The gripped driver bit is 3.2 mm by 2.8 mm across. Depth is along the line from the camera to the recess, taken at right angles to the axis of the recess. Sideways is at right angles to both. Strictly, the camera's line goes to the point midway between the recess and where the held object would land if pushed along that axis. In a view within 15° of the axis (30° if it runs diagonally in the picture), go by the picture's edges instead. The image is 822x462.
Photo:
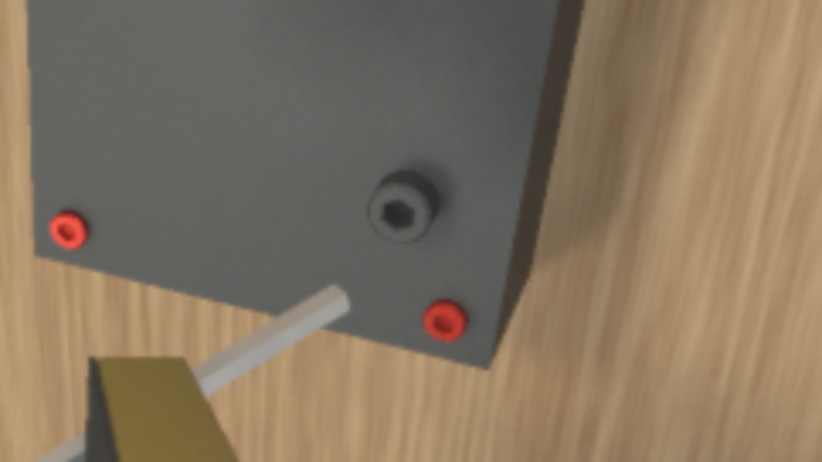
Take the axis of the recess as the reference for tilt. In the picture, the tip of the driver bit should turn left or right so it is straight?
left

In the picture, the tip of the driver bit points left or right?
right

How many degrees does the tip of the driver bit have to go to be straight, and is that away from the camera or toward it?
25°, away from the camera

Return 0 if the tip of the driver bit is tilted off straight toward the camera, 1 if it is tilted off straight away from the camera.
0

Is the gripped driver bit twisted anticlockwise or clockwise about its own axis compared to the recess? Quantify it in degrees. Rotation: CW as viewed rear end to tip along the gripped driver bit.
Unclear from this view: somewhere between 5° clockwise and 25° anticlockwise. A closer look or another angle would help.

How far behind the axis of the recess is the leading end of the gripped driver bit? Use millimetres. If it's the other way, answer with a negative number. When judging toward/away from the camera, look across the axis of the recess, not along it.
-1.5

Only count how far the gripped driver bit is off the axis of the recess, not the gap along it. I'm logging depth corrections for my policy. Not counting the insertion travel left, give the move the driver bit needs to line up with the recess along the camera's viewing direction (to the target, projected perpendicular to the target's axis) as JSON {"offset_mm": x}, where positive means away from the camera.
{"offset_mm": 1.5}
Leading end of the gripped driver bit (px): (340, 297)
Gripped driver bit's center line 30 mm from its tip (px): (70, 459)
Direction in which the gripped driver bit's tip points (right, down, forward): [0.82, -0.47, 0.34]
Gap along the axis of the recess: 20.5 mm
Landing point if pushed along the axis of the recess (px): (401, 203)
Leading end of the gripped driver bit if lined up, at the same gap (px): (337, 311)
